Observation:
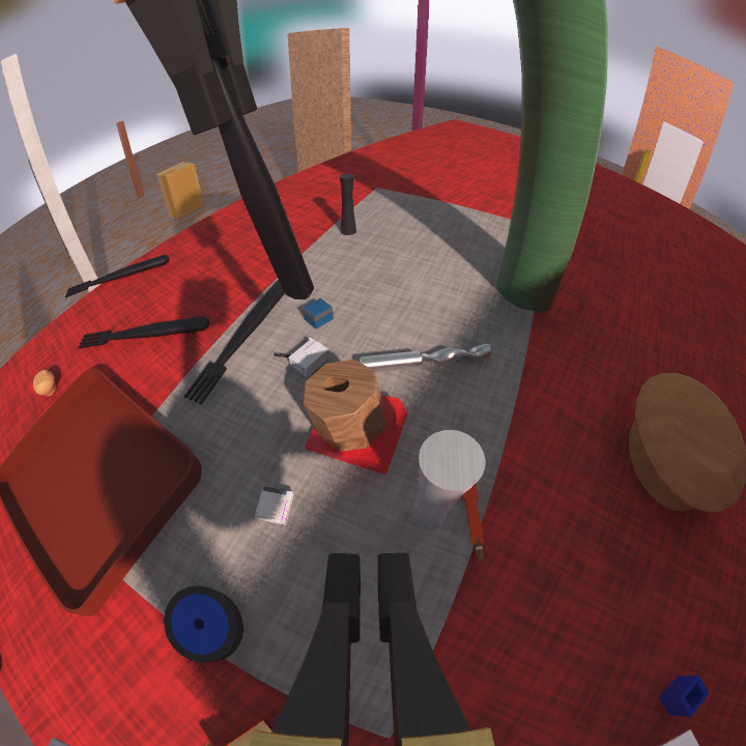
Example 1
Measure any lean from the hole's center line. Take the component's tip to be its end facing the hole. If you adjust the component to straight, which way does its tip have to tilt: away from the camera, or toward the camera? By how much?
Toward the camera, 5 degrees
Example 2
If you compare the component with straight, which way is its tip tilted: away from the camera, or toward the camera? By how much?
Away from the camera, 5 degrees
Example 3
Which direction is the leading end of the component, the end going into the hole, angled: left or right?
right
